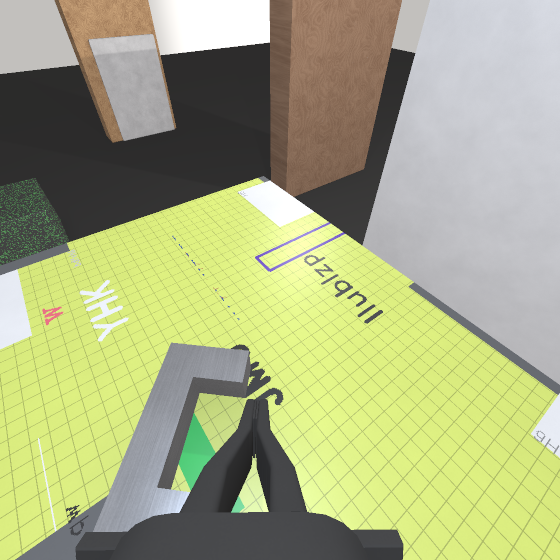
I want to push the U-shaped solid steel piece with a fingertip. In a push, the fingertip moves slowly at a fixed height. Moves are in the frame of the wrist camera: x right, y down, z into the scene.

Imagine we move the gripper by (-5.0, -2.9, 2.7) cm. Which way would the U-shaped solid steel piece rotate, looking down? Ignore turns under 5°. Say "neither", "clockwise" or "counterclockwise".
counterclockwise
